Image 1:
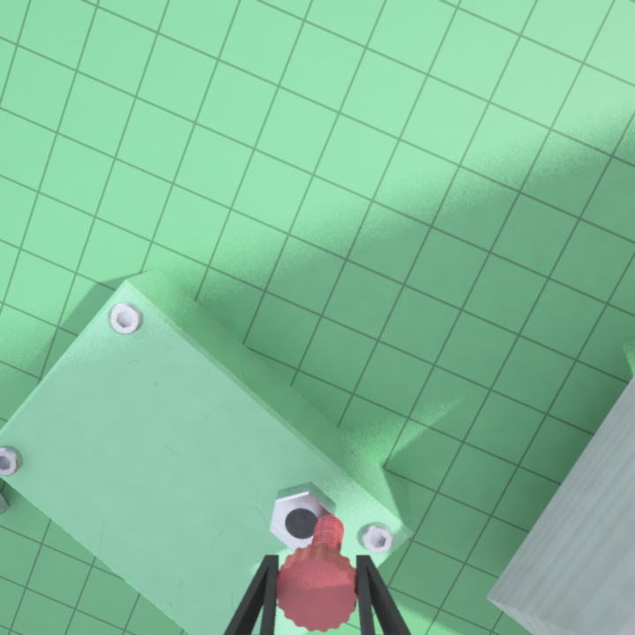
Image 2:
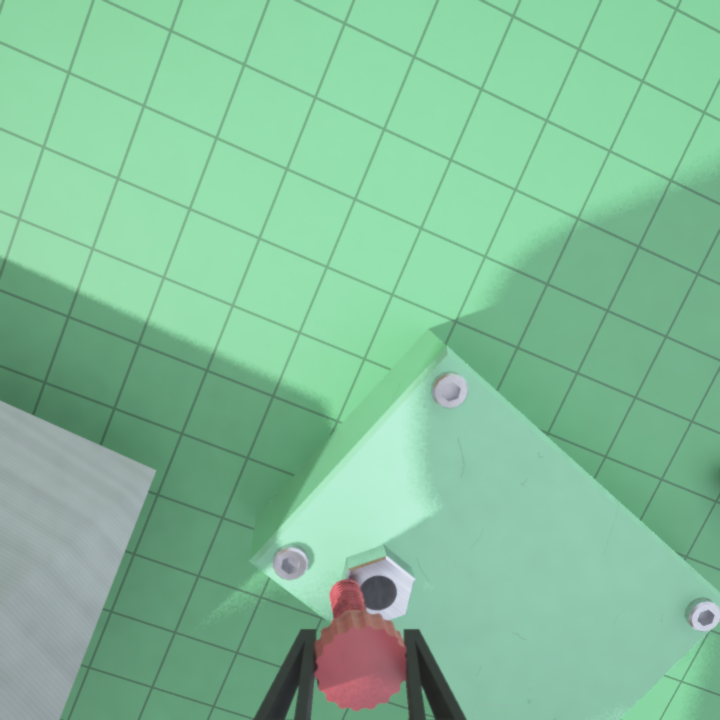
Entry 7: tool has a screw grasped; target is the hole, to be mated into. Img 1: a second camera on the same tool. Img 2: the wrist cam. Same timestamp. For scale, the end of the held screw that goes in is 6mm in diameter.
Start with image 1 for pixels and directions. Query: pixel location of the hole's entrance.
(301, 523)
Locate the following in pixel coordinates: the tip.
(330, 527)
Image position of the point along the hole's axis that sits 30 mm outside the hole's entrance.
(282, 621)
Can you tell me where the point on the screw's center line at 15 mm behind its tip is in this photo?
(320, 571)
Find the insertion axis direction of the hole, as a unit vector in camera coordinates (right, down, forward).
[0.08, -0.20, 0.98]
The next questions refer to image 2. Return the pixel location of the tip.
(345, 593)
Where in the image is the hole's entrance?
(378, 593)
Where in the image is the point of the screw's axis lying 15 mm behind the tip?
(356, 641)
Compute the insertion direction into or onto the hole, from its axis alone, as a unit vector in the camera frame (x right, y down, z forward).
[-0.08, -0.20, 0.98]
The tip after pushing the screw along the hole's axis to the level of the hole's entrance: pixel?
(345, 592)
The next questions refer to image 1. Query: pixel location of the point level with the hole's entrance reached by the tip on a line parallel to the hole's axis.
(330, 526)
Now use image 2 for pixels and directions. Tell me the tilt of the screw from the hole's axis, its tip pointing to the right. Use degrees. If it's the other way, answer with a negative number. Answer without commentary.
-3
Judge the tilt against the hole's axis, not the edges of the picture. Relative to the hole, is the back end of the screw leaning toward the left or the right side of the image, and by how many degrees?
Toward the right side, 3 degrees
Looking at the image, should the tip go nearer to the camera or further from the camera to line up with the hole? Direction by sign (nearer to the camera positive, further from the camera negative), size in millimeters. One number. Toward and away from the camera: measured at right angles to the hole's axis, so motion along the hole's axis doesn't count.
-1.3
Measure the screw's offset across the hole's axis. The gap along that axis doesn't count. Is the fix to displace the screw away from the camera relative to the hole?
Yes
